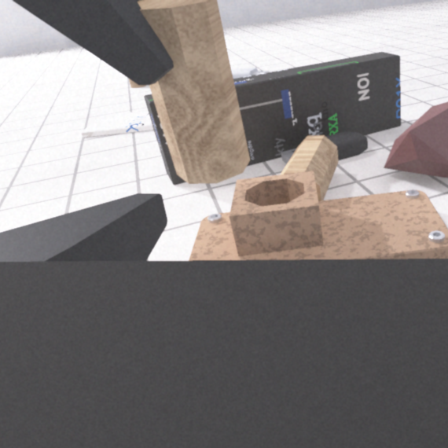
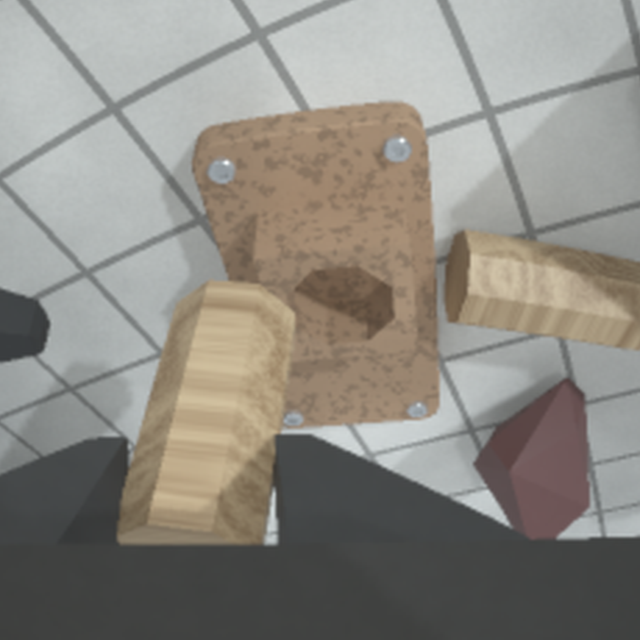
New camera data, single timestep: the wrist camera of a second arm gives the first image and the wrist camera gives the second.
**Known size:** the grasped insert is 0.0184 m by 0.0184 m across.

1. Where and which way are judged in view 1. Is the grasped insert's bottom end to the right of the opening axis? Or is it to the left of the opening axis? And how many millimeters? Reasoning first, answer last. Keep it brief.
Tip at (214, 167), opening at (274, 191)
Gap along the axis ≈ 16.5 mm
Pushed straight in, it lands at (226, 219)
Its miss has a component of 52.6 px to the left
Scale that way ≈ 3.29 px/mm
Offset = 52.6 / 3.29 = 16.0 mm
Final answer: left, 16.0 mm
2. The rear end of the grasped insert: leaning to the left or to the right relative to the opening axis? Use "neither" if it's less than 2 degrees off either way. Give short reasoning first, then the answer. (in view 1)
Tip at (214, 167)
30 mm back along its center line: (184, 53)
If it were straight, that would be at (186, 51)
The difference has a component of 1.6 px to the left
At about 4.31 px/mm, that's 1.6 / 4.31 = 0.4 mm
Its rear end leans asin(0.4 / 30) = 1° that way, so its tip points to the right
Final answer: neither
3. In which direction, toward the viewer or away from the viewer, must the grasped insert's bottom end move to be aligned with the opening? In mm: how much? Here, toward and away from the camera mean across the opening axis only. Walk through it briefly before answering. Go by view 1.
View 1: tip at (214, 167), opening at (274, 191)
View 2: tip at (235, 325), opening at (341, 307)
Let g be the gap along the axis, d the offset away from view 1's camera, and s the offset to the right in view 1
s ≈ -16.0 mm
In view 1 it looks 9.2 mm out along the axis: 0.91 g + 0.42 d + 0.02 s = 9.2
In view 2 it looks -16.5 mm across the axis (right is positive): 0.97 d + 0.24 s = -16.5
Solving: g = 16.5 mm, d = -13.1 mm
Final answer: away, 13.1 mm
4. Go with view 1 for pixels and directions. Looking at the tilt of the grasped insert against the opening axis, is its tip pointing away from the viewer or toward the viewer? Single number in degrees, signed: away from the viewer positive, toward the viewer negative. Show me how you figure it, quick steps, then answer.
Tip at (214, 167)
30 mm back along its center line: (184, 53)
If it were straight, that would be at (186, 51)
The difference has a component of 1.5 px toward the viewer
At about 0.63 px/mm, that's 1.5 / 0.63 = 2.4 mm
Its rear end leans asin(2.4 / 30) = 5° that way, so its tip points away from the viewer
Final answer: 5
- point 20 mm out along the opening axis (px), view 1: (264, 131)
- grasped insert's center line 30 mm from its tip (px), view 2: (201, 486)
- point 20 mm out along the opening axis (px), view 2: (343, 390)
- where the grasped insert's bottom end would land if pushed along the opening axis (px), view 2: (243, 258)
